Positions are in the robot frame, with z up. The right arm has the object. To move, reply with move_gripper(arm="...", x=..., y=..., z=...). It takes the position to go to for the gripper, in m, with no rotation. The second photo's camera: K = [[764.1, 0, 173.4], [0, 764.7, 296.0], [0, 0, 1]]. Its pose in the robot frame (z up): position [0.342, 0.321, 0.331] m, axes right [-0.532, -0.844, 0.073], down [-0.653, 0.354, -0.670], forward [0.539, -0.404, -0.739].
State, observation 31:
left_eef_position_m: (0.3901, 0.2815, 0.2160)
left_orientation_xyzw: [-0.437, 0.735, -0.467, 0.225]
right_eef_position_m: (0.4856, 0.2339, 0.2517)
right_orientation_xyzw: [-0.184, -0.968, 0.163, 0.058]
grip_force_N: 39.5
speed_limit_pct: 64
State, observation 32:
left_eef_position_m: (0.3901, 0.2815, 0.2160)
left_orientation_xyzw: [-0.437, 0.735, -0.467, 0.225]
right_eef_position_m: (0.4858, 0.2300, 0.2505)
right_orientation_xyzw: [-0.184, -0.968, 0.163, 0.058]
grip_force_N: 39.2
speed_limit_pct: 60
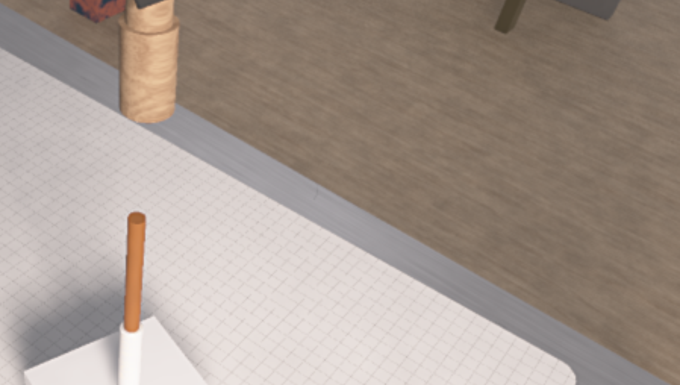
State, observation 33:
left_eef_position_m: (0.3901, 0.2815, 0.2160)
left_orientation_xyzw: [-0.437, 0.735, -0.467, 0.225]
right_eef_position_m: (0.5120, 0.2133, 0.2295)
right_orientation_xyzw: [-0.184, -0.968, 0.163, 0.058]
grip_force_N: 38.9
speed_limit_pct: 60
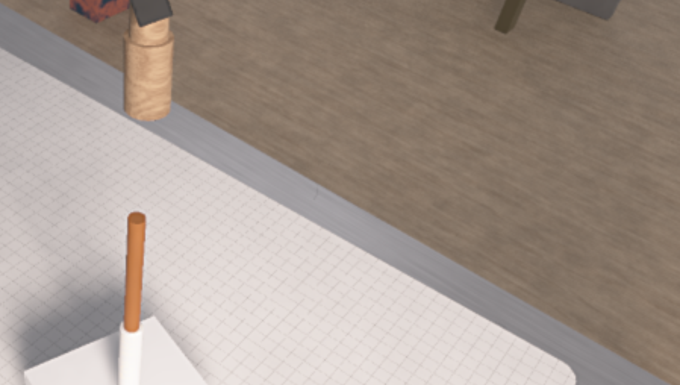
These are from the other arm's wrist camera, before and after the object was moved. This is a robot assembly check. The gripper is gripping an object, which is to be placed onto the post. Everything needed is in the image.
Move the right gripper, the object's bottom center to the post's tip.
move_gripper(arm="right", x=0.5121, y=0.2149, z=0.1853)
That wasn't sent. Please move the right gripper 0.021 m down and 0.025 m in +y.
move_gripper(arm="right", x=0.5120, y=0.2383, z=0.2085)
